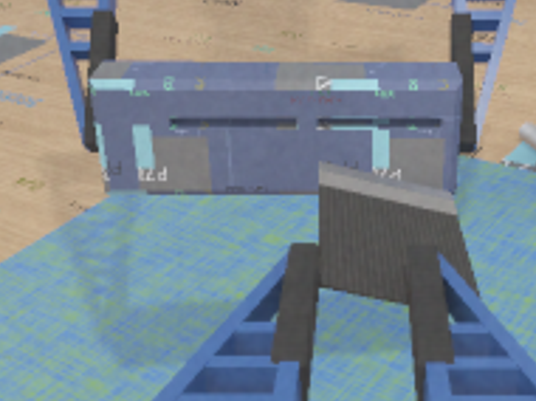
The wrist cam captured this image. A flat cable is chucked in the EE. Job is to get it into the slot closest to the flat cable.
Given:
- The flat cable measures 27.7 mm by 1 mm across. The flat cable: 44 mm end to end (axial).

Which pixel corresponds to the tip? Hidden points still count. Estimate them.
(385, 178)

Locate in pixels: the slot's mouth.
(380, 123)

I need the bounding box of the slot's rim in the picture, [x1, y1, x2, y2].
[317, 118, 442, 128]

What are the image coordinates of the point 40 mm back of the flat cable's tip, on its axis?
(401, 287)

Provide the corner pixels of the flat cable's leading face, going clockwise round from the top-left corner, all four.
(320, 161), (450, 191), (448, 196), (318, 165)

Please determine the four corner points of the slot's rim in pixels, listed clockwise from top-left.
(317, 118), (442, 119), (442, 128), (317, 128)

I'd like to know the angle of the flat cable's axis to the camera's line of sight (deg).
26°

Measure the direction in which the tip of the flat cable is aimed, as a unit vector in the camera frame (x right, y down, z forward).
[-0.06, -0.52, 0.85]

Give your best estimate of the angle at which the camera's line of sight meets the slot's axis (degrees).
20°

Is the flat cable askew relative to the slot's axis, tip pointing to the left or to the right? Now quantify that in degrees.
left, 1°

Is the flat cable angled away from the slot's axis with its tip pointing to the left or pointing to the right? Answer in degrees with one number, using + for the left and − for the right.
+1

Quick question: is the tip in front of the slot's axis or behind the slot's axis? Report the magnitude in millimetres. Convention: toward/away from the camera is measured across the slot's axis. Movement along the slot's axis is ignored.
behind, 0.1 mm

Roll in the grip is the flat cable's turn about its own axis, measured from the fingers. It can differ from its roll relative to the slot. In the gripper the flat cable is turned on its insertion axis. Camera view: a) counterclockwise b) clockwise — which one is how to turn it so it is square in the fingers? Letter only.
a

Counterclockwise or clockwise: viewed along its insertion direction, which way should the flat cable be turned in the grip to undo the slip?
It should be turned counterclockwise in the grip.

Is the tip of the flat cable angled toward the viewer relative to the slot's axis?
yes

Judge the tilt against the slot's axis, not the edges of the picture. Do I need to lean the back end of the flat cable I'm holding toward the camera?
Yes.

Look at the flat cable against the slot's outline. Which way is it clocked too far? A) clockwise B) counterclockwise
A

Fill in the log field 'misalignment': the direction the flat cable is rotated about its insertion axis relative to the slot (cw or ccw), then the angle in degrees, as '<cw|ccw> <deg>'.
cw 15
